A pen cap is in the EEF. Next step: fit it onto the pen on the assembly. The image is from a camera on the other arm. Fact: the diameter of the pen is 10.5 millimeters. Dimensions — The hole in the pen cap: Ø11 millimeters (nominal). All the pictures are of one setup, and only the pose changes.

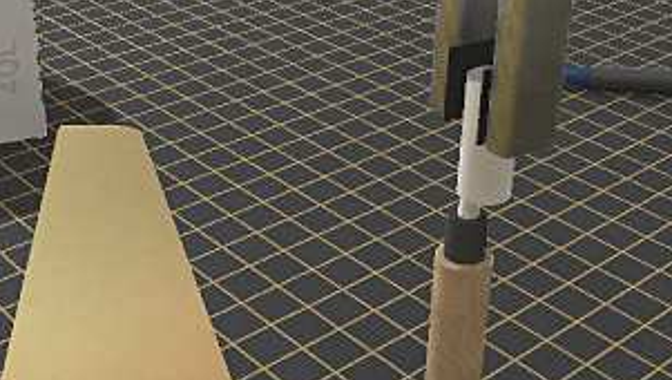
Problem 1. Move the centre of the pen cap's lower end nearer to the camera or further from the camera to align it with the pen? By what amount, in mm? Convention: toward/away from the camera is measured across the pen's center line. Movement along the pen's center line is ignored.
Further, 3 mm
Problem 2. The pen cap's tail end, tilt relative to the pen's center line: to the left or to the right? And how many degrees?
0°
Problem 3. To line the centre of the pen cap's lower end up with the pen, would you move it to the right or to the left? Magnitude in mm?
Left, 3 mm
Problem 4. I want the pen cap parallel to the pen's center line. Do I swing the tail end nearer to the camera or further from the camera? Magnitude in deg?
0°
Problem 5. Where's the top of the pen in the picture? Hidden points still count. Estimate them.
(470, 185)
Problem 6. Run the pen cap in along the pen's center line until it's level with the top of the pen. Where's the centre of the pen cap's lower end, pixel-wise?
(483, 193)
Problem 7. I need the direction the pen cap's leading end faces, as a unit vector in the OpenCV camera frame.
[-0.02, 0.89, 0.45]

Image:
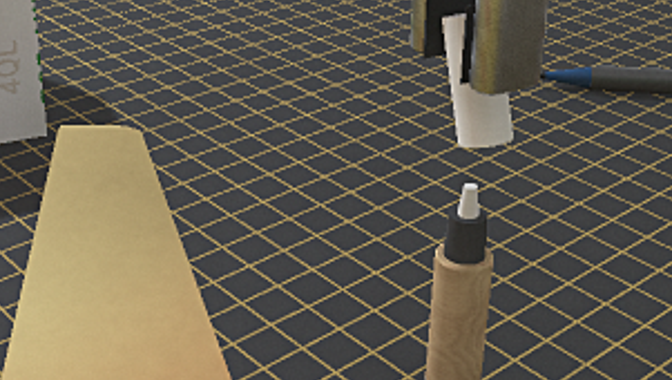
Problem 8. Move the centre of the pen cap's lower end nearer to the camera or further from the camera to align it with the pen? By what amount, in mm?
Further, 3 mm
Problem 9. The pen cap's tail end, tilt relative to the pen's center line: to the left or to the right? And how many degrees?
Left, 12°
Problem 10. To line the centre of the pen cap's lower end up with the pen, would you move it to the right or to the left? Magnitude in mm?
Left, 3 mm
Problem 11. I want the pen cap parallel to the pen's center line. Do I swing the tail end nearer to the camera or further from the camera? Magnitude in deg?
Nearer, 17°
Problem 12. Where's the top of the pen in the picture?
(470, 185)
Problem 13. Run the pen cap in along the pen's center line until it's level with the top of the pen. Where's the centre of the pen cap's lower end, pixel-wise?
(481, 193)
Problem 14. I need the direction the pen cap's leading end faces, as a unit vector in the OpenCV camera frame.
[0.15, 0.98, 0.14]

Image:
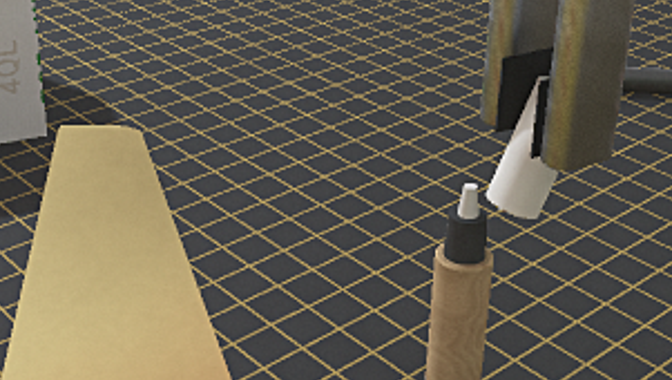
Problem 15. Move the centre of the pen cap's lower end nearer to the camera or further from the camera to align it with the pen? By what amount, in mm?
Further, 12 mm
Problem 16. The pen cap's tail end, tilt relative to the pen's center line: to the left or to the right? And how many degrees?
Right, 18°
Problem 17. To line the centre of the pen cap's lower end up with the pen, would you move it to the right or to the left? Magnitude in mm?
Left, 10 mm
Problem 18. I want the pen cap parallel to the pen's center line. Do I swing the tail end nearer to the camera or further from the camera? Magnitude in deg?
Nearer, 13°
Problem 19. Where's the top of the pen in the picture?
(470, 185)
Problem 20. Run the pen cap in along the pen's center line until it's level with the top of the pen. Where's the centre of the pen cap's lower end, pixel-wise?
(510, 215)
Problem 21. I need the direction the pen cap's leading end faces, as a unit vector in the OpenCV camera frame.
[-0.35, 0.89, 0.28]

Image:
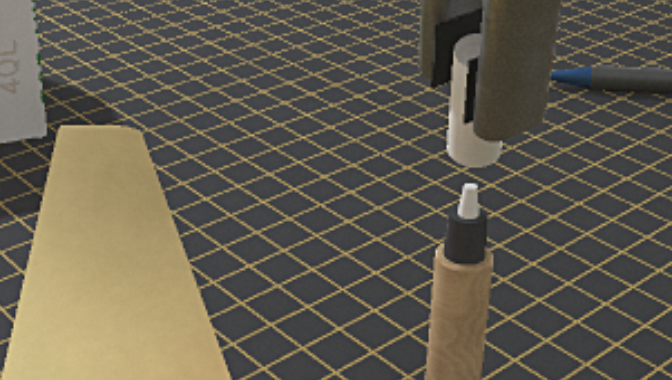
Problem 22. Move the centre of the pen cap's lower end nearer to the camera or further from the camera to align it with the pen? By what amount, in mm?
0 mm
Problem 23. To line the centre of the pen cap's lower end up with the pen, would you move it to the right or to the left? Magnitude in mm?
0 mm
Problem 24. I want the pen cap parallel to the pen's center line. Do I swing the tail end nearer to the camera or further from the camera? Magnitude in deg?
Further, 17°
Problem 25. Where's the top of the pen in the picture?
(470, 185)
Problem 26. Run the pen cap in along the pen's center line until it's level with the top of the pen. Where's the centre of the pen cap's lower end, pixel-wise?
(470, 185)
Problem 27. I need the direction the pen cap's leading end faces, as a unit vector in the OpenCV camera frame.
[0.03, 0.72, 0.69]

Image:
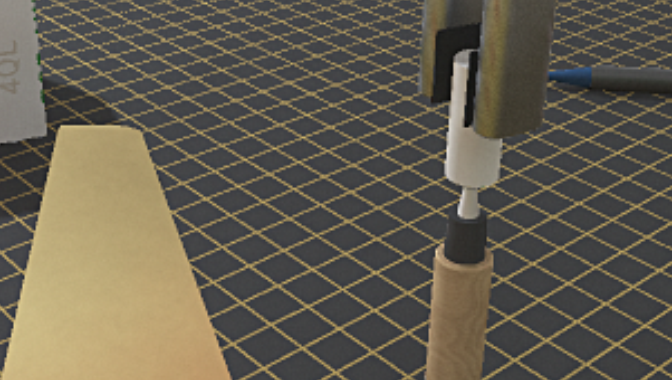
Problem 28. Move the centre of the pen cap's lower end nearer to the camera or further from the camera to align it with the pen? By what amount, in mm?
0 mm
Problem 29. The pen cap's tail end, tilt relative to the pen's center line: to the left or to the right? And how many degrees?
0°
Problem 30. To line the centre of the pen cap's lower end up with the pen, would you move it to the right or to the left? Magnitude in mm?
0 mm
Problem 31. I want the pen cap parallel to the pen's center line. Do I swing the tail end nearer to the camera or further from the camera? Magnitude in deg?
0°
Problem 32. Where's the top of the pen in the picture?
(470, 185)
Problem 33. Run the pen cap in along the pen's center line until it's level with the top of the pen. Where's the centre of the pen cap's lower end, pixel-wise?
(470, 185)
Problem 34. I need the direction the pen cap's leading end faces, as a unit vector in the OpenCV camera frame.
[-0.02, 0.89, 0.45]

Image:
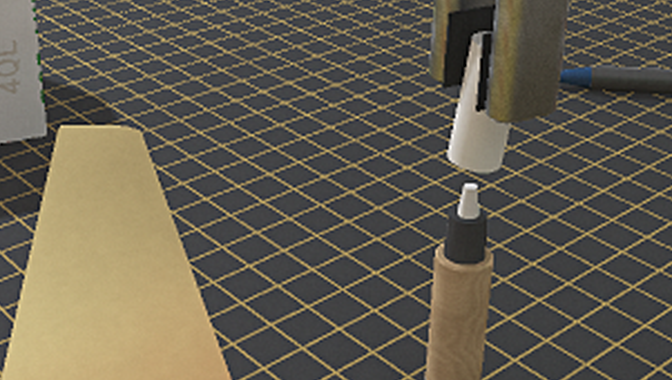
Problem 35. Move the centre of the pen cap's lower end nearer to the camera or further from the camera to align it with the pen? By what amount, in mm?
Further, 2 mm
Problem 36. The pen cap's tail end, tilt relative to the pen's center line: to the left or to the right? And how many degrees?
Right, 7°
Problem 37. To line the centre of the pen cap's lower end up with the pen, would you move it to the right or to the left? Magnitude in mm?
0 mm
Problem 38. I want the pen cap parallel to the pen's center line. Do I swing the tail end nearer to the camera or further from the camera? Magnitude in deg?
Nearer, 2°
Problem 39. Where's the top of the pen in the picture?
(470, 185)
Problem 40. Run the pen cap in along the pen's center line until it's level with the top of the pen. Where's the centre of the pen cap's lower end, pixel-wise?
(471, 191)
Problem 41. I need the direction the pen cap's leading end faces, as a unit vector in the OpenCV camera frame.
[-0.14, 0.89, 0.44]

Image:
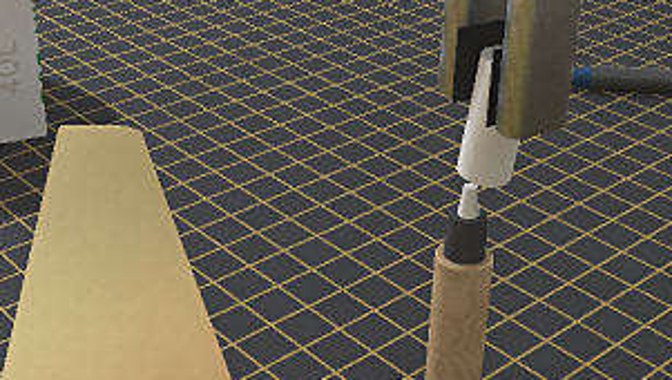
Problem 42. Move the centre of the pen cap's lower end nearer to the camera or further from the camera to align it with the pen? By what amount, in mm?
Further, 3 mm
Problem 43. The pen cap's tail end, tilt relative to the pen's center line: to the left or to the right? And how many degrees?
Right, 6°
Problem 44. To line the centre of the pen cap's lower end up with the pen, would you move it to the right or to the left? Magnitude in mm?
Left, 3 mm
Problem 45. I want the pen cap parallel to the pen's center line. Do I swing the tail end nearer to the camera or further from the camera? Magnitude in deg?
0°
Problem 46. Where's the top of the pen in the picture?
(470, 185)
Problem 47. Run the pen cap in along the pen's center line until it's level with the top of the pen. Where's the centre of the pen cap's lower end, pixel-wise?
(481, 193)
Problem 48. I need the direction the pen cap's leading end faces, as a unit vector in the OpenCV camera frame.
[-0.13, 0.88, 0.46]
